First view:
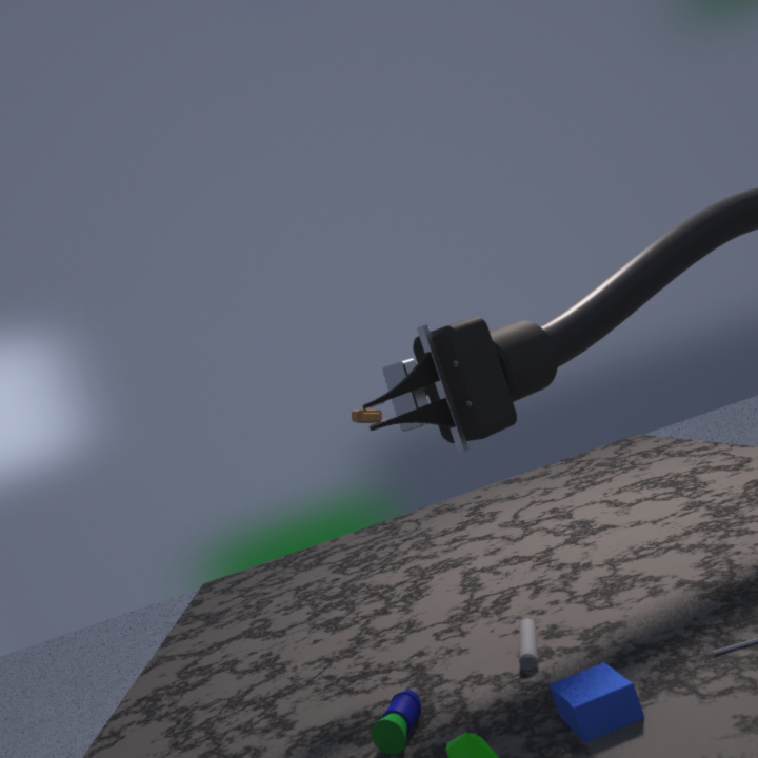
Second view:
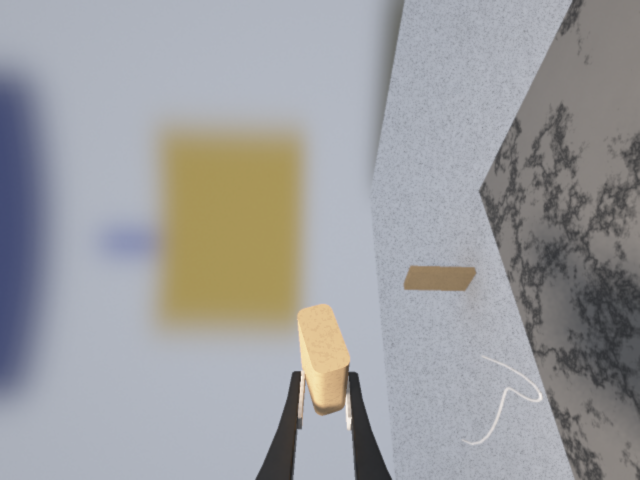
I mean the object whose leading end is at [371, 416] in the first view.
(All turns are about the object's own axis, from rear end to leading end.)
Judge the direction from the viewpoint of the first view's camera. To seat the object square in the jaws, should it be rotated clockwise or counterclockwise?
Counterclockwise
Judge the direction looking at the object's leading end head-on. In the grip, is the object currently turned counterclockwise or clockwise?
Clockwise
